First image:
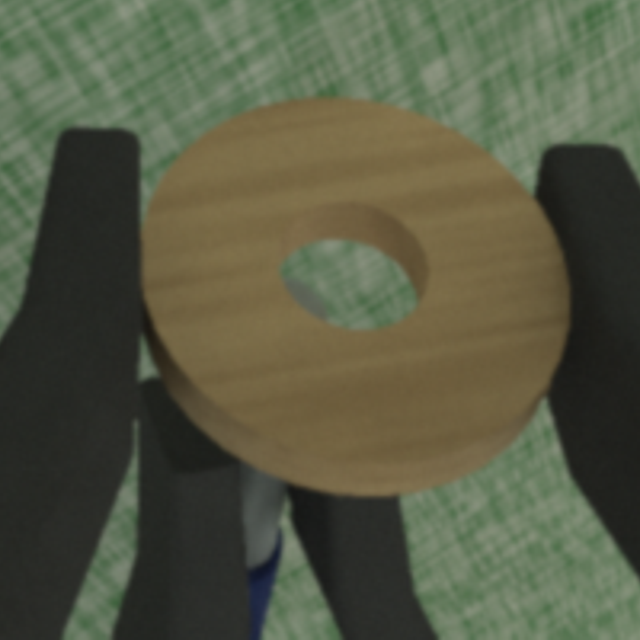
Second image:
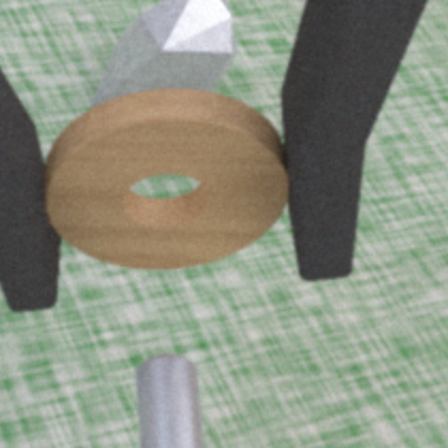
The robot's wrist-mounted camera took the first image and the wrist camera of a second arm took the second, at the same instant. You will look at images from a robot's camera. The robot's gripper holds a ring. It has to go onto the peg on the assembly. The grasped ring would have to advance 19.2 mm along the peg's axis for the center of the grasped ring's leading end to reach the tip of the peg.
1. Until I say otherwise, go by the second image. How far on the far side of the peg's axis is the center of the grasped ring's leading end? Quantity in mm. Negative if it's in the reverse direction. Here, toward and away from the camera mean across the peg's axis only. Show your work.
The second image: leading end at (165, 201), peg at (165, 363)
The first image: leading end at (344, 300), peg at (283, 310)
Let g be the gap along the axis, d the offset away from the second image's camera, and s the offset to the right in the second image
s ≈ 1.7 mm
In the second image it looks 21.6 mm out along the axis: 0.9 g - 0.44 d = 21.6
In the first image it looks 1.8 mm out along the axis: 0.49 g + 0.83 d + 0.25 s = 1.8
Solving: g = 19.3 mm, d = -9.7 mm
Answer: -9.7
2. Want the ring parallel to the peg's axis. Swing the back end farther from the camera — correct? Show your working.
Leading end at (165, 201)
10 mm back along its center line: (162, 144)
If it were straight, that would be at (161, 141)
The difference has a component of 2.9 px farther from the camera
At about 4.38 px/mm, that's 2.9 / 4.38 = 0.7 mm
Its back end leans asin(0.7 / 10) = 4° that way, so its leading end points closer to the camera
Answer: no
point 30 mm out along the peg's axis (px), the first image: (321, 119)
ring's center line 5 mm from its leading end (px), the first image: (352, 264)
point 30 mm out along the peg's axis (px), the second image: (151, 179)
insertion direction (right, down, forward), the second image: [0.00, 0.87, -0.50]
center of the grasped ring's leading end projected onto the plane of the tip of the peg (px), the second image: (176, 328)
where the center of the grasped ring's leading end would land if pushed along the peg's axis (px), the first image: (317, 411)
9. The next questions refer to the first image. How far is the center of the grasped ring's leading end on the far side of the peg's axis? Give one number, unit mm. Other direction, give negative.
-8.7
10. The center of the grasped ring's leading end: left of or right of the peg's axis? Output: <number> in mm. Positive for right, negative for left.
4.7
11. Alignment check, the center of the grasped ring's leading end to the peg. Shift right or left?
left
